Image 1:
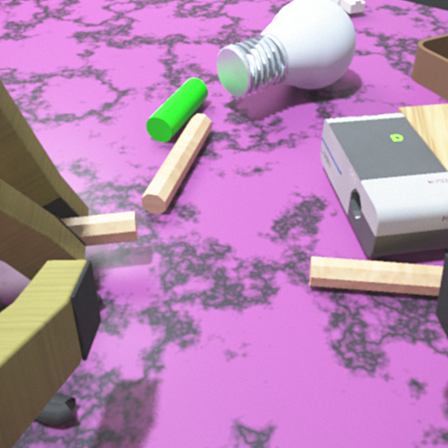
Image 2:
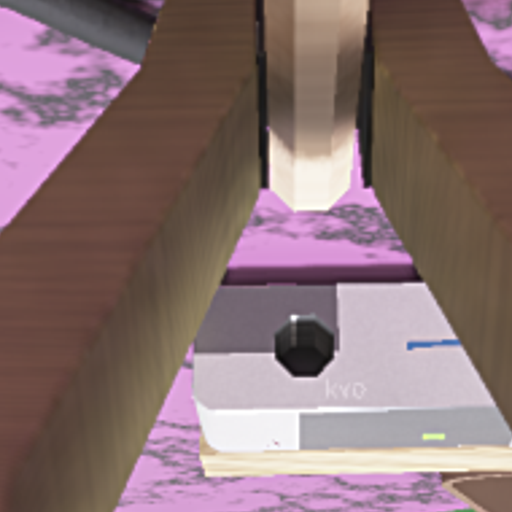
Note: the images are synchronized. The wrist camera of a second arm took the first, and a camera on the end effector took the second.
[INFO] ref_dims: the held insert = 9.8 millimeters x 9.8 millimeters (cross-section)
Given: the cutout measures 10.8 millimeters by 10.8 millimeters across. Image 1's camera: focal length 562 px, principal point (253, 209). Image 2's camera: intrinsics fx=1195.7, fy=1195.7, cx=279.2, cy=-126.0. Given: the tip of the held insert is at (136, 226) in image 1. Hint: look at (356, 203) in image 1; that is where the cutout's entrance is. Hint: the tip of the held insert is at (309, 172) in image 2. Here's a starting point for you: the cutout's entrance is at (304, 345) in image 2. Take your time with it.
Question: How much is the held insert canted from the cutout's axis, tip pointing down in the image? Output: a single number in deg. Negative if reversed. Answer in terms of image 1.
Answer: 0

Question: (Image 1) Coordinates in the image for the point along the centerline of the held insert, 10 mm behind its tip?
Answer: (106, 229)

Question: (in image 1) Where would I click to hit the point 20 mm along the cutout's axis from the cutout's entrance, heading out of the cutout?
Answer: (303, 208)

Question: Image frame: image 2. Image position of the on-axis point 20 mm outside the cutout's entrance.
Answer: (305, 312)

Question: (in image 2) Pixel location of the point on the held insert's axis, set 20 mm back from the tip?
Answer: (311, 103)

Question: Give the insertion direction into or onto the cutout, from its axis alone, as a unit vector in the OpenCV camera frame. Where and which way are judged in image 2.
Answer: [0.01, 0.59, 0.81]

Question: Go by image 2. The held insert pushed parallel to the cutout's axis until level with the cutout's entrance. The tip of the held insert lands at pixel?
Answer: (304, 344)

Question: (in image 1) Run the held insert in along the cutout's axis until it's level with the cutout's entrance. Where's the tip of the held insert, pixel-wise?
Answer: (356, 203)

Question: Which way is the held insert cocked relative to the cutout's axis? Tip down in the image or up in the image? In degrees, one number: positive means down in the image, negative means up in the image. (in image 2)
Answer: 0
